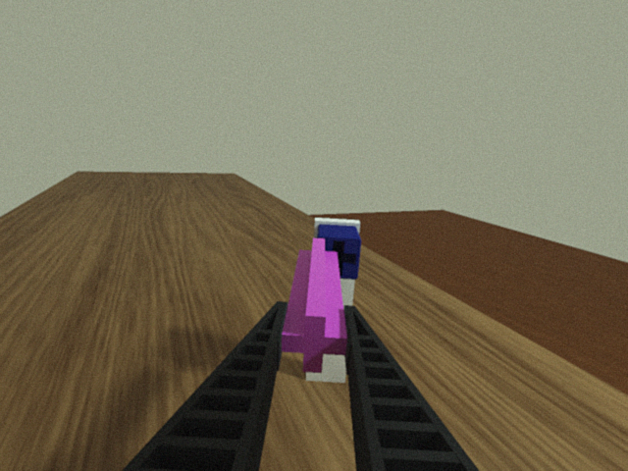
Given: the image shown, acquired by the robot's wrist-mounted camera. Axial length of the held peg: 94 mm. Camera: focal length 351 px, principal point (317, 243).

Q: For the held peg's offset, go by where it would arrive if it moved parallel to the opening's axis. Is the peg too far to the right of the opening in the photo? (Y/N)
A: N
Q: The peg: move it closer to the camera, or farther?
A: Farther
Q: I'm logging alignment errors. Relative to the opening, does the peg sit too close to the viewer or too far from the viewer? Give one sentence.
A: It sits too close to the viewer.
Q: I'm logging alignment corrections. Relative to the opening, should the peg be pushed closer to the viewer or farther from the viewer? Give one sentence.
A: It should be pushed farther from the viewer.
